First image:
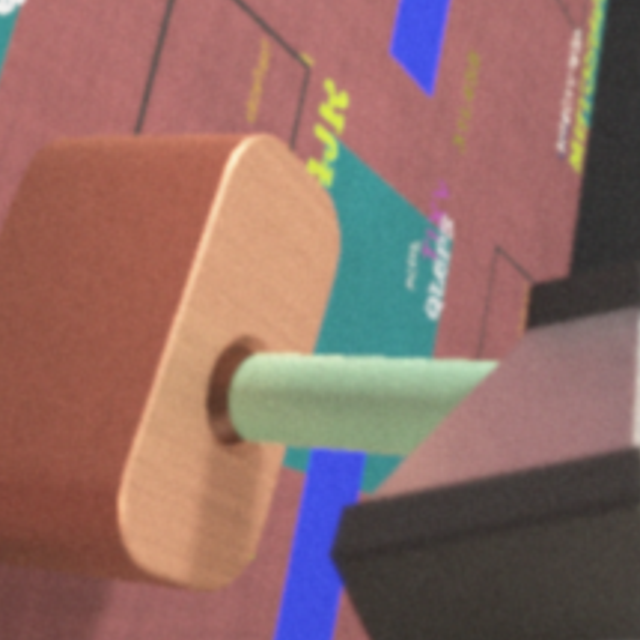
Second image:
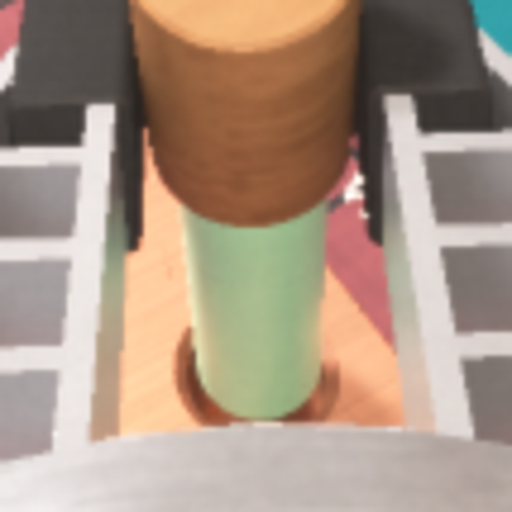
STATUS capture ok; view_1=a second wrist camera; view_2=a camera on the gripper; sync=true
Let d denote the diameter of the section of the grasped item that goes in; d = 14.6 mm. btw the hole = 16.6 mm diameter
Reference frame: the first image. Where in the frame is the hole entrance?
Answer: (244, 395)
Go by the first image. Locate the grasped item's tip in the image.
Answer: (256, 398)
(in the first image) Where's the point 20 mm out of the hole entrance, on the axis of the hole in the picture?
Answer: (350, 403)
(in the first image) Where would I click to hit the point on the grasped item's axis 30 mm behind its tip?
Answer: (404, 407)
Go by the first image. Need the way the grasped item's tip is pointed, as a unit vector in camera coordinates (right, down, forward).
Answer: [-0.89, -0.01, 0.47]
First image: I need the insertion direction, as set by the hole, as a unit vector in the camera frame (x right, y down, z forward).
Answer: [-0.94, -0.04, 0.33]
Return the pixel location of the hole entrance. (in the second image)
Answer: (257, 370)
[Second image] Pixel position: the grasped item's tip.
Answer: (259, 363)
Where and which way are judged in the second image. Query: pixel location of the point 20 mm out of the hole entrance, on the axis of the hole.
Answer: (272, 284)
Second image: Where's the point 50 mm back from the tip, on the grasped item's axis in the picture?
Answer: (251, 165)
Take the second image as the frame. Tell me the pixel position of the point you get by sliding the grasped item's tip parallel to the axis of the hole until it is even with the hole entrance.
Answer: (257, 373)
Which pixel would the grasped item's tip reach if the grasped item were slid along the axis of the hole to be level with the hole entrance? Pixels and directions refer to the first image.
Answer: (243, 397)
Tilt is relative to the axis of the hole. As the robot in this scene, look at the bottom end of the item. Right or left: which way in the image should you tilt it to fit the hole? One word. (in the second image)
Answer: left
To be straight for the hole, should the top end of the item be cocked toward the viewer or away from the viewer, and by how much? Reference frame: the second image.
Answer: Away from the viewer, 7.6°
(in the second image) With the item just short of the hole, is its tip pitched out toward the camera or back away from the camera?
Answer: Back away from the camera
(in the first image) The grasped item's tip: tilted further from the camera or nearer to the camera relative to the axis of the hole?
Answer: further
